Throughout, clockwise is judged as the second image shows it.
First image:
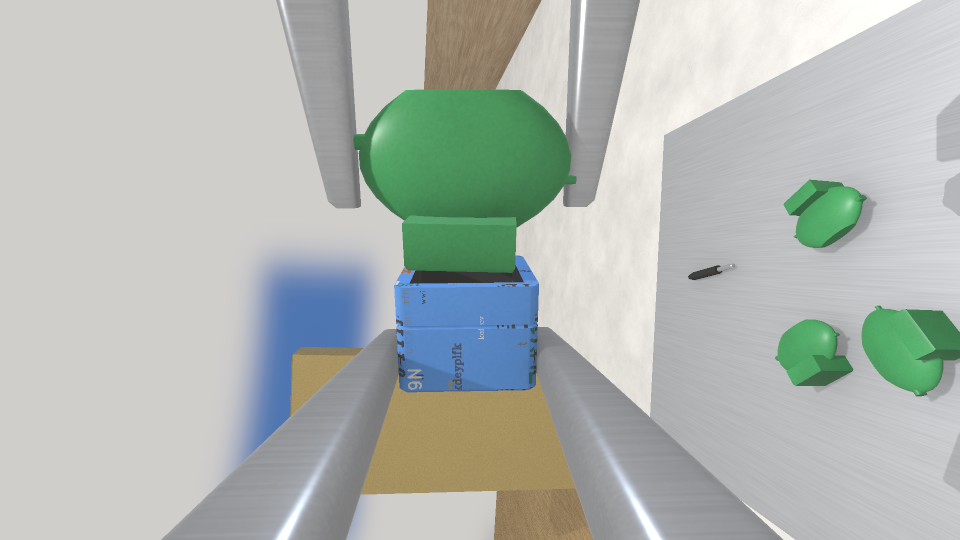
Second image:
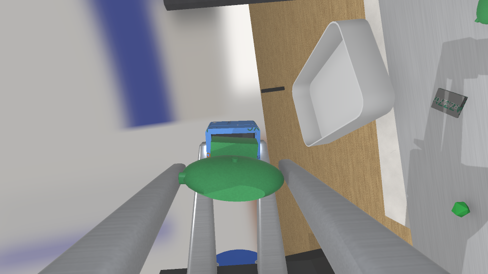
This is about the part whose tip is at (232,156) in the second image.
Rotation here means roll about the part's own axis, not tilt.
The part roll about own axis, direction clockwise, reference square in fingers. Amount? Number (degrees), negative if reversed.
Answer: 5
